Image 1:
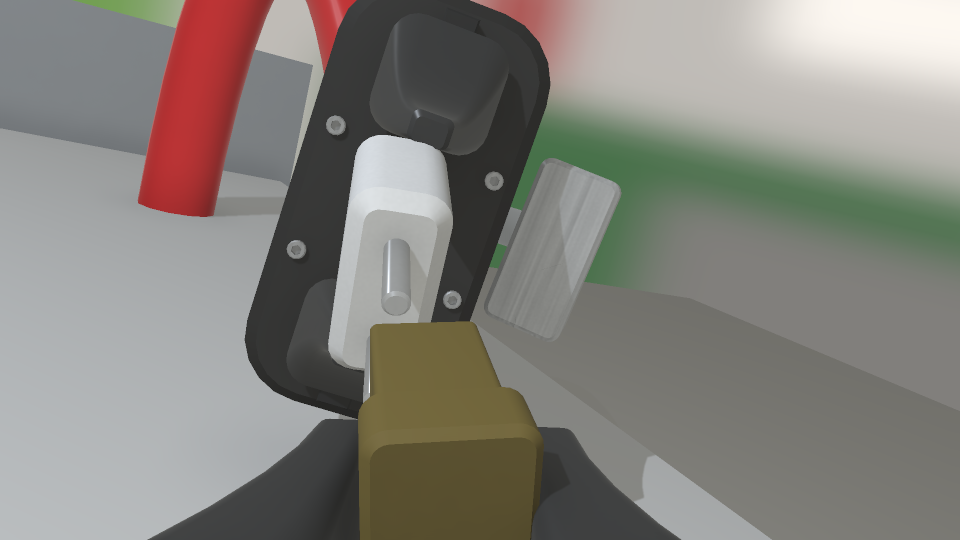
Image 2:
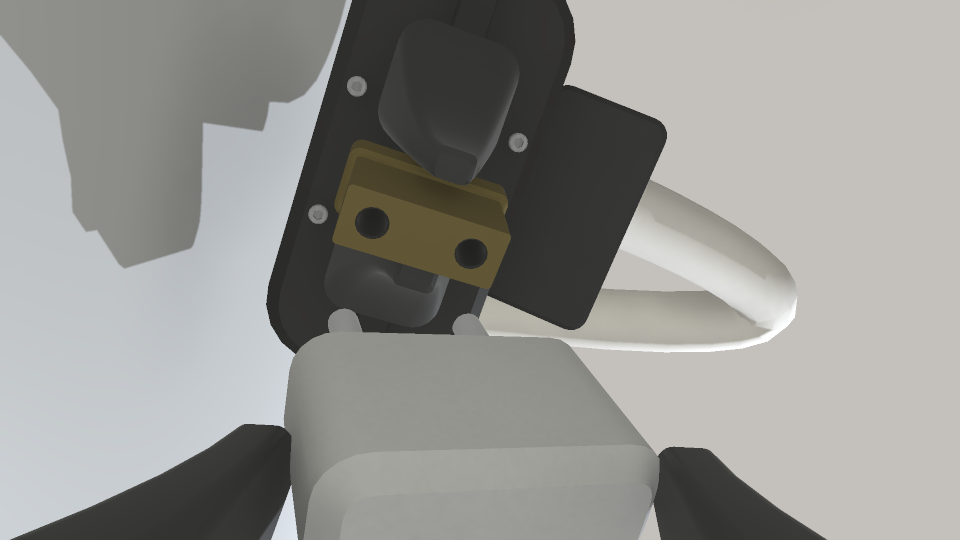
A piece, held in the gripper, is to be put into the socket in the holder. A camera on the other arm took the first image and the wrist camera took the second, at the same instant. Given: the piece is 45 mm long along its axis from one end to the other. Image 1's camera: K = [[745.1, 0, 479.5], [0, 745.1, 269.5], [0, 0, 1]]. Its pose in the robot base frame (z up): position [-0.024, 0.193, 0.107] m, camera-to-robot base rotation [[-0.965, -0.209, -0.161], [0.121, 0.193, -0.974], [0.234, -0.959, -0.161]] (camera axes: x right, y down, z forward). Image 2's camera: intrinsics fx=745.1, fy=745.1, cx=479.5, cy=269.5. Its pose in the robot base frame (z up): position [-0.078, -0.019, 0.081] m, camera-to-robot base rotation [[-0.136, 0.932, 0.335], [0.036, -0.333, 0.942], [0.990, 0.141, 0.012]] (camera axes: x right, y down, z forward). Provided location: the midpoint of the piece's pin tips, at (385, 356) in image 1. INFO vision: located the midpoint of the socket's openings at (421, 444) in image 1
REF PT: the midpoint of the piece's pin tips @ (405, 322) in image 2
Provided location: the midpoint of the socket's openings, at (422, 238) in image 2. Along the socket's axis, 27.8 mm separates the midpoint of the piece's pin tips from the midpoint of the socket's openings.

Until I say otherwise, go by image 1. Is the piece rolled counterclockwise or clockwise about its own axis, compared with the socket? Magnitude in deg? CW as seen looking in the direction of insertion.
9° counterclockwise
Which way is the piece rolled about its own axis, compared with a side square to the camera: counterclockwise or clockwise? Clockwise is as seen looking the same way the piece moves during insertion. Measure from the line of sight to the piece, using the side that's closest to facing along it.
Counterclockwise
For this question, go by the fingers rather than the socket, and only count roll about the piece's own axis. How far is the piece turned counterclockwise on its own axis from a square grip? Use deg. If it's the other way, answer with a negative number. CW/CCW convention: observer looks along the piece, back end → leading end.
-10
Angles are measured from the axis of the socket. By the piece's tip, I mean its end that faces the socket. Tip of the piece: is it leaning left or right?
Left.
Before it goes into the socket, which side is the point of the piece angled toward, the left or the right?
It's angled toward the left.
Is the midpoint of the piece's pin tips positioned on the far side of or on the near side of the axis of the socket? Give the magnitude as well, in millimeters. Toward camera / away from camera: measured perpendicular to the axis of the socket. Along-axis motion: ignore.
1.4 mm to the far side
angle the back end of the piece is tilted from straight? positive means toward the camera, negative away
+12°
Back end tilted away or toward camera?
toward
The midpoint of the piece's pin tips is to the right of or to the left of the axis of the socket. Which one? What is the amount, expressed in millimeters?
3.1 mm left
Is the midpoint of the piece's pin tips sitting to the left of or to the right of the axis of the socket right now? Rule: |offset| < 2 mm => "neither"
Left
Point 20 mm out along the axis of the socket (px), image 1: (408, 368)
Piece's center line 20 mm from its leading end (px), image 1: (388, 285)
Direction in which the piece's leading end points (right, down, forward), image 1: [0.09, 0.52, -0.85]
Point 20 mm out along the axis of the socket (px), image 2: (422, 286)
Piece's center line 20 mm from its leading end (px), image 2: (439, 397)
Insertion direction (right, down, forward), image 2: [-0.07, -0.42, 0.91]
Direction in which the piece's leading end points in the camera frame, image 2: [-0.30, -0.41, 0.86]
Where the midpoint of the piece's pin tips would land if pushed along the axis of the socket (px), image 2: (408, 249)
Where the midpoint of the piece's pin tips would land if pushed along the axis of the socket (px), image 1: (397, 459)
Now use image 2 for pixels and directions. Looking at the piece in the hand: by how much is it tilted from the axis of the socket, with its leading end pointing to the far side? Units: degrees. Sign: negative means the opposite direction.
0
